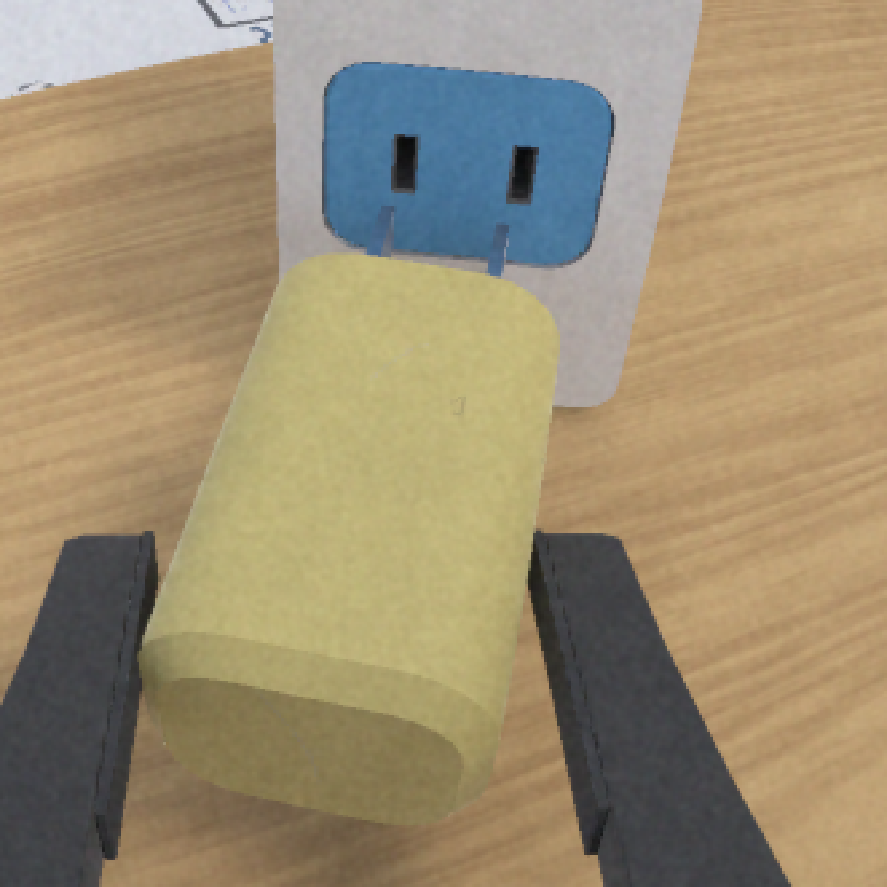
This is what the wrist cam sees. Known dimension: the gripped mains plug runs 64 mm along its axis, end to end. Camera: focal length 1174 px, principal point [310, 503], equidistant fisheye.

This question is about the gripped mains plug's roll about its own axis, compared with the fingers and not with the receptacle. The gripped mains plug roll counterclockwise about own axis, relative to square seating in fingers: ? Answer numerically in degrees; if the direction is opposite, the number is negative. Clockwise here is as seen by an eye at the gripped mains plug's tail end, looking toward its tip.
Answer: 0

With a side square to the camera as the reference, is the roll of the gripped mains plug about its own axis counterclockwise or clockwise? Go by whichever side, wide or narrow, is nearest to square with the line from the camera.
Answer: counterclockwise

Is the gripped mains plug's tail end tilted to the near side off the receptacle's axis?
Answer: no

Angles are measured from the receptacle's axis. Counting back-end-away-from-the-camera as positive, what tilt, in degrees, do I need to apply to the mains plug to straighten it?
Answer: -3 degrees

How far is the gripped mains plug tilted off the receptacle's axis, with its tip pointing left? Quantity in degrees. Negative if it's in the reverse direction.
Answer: -6

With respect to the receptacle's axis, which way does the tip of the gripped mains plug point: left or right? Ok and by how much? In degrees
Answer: right, 6°

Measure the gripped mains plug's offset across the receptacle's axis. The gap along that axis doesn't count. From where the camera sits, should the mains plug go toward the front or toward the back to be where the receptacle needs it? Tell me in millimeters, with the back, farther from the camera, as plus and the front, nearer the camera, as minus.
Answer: -7.7 mm

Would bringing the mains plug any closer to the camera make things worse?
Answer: No
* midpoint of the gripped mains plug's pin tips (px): [444, 234]
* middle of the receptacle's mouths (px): [463, 169]
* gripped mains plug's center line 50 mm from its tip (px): [347, 610]
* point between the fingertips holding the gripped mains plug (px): [343, 554]
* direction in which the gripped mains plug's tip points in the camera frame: [0.23, -0.77, 0.59]
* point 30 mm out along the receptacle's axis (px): [450, 353]
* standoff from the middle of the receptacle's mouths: 1.7 mm
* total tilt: 7°
